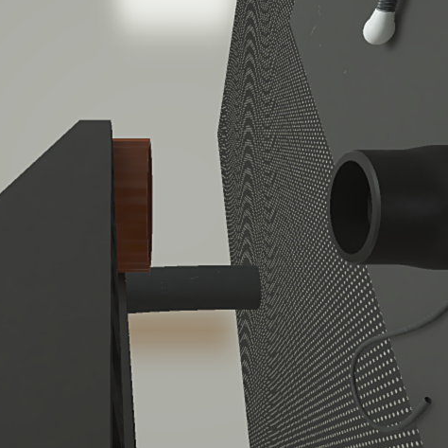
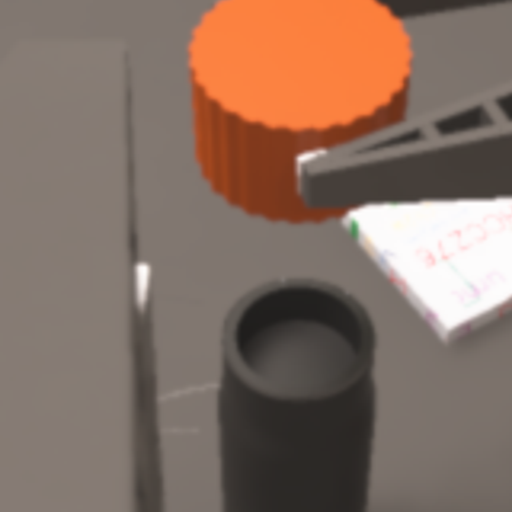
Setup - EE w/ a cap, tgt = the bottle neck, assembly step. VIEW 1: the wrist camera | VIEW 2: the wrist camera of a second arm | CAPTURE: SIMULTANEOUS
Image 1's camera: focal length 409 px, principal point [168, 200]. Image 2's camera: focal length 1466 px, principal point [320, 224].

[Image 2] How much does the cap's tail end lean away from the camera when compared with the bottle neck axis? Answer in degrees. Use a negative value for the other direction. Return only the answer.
-0.4

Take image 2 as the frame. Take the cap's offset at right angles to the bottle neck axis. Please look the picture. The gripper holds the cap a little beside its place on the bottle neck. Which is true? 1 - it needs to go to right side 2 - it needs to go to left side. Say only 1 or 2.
1

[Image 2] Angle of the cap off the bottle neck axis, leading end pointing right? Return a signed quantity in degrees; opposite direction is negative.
0.2
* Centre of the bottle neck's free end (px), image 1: [348, 207]
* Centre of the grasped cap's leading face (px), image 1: [150, 205]
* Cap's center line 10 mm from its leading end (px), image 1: [117, 205]
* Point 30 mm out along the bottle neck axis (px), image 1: [250, 207]
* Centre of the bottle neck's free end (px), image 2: [298, 335]
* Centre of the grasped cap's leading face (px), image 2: [299, 146]
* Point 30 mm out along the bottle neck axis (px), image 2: [300, 248]
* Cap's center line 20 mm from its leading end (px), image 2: [300, 69]
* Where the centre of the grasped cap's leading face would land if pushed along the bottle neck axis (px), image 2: [295, 335]
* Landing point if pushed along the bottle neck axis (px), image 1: [347, 205]
